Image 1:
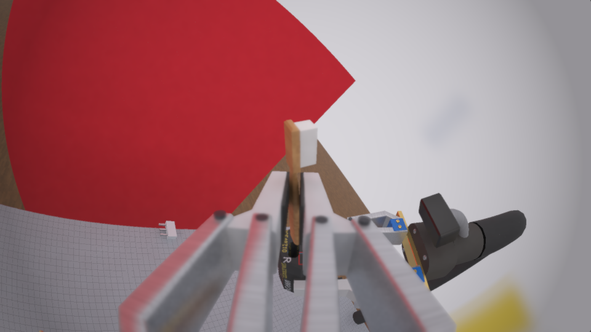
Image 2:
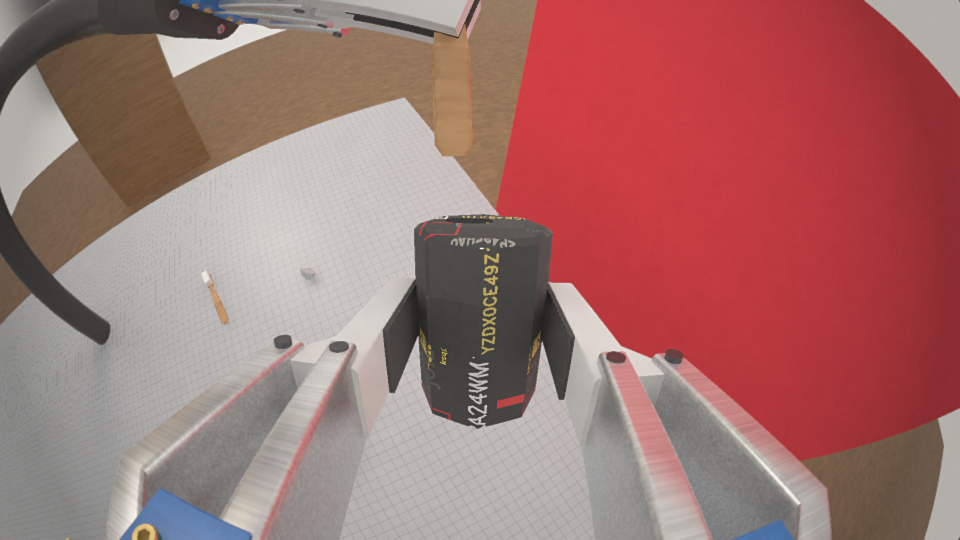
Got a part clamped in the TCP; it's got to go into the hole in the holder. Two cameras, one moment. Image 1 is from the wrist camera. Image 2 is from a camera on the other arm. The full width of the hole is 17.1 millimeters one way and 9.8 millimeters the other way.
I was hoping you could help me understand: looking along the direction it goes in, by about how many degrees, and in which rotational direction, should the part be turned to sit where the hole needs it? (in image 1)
22° clockwise
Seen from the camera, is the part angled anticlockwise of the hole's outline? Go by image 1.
Yes
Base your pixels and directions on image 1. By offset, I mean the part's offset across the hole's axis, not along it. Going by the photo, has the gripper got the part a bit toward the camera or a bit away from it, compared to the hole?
A bit toward the camera, 5.5 mm.
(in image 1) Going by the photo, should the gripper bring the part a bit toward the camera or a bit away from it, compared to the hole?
A bit away from the camera, 5.5 mm.
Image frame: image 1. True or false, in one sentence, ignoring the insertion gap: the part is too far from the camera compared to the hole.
False, it is not too far from the camera.
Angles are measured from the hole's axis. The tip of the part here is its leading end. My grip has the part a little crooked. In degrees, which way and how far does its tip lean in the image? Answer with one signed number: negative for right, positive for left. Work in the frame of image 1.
-2°
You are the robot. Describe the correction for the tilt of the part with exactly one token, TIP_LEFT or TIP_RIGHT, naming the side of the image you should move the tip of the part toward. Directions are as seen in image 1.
TIP_LEFT
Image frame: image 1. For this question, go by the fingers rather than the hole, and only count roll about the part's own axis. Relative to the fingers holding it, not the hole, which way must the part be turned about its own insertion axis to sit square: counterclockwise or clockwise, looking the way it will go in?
Clockwise
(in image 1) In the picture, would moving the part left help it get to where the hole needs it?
Yes
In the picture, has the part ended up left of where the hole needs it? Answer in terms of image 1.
No
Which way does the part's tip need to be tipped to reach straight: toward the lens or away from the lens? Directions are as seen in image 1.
Toward the lens, by 3°.
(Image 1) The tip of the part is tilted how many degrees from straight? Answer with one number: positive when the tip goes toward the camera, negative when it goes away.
-3°
